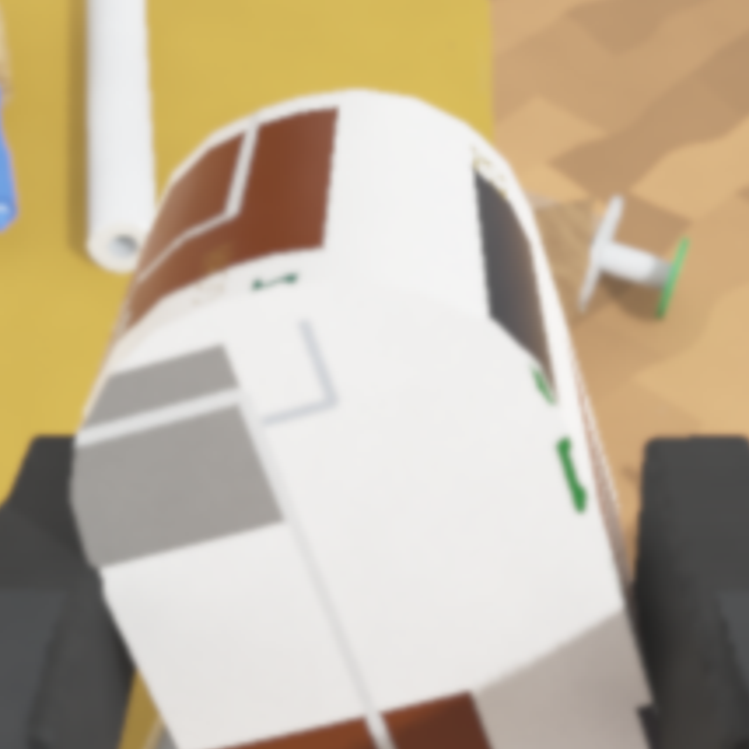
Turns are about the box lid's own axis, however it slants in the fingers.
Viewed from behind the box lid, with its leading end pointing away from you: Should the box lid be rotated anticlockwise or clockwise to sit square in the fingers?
clockwise
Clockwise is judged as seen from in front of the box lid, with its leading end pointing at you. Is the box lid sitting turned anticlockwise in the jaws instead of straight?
no
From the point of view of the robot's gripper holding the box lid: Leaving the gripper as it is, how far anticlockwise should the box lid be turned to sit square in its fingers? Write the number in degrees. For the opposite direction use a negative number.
-17
